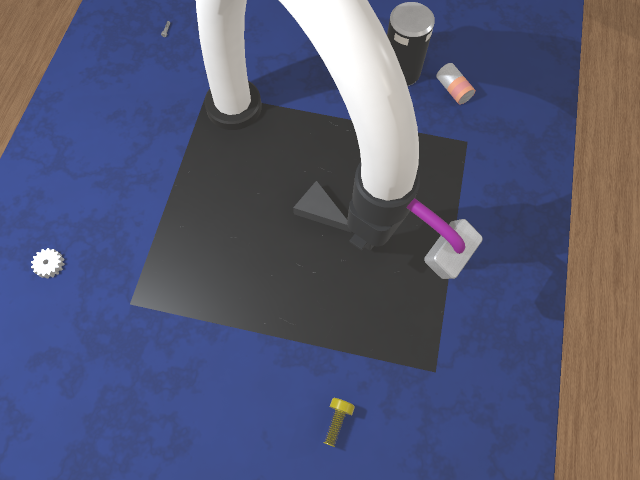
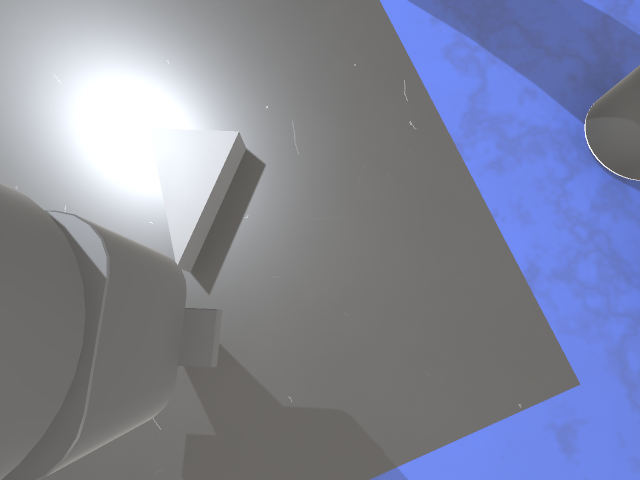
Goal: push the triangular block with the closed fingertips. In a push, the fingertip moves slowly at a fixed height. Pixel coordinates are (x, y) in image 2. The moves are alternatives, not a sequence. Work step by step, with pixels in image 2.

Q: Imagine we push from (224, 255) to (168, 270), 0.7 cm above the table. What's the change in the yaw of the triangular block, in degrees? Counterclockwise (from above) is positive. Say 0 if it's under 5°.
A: Center of mass: (194, 180)
Looking along the push, its line passes 5.1 cm left of the center of mass.
Pushing on the left turns it clockwise.
Answer: -20

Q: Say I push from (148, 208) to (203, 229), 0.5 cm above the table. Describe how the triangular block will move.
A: Center of mass: (194, 180)
Looking along the push, its line passes 2.6 cm right of the center of mass.
Pushing on the right turns it counterclockwise.
Answer: It slides, and turns counterclockwise by about 35° (seen from above).

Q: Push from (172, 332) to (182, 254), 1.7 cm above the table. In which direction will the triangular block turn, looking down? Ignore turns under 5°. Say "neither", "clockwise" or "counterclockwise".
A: Center of mass: (194, 180)
The line of the push goes through the center of mass.
That leaves almost no lever to turn it.
Answer: neither

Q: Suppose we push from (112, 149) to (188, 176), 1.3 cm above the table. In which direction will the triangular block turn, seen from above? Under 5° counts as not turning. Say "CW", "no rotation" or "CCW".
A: Center of mass: (194, 180)
The line of the push goes through the center of mass.
The fingertip meets that side 36° from head-on, so it slides along it, and the force ends up left of the center of mass.
That turns it clockwise.
Answer: CW

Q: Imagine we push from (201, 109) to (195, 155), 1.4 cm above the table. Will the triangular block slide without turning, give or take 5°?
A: Center of mass: (194, 180)
Looking along the push, its line passes 0.1 cm right of the center of mass.
That leaves almost no lever to turn it.
Answer: Yes.
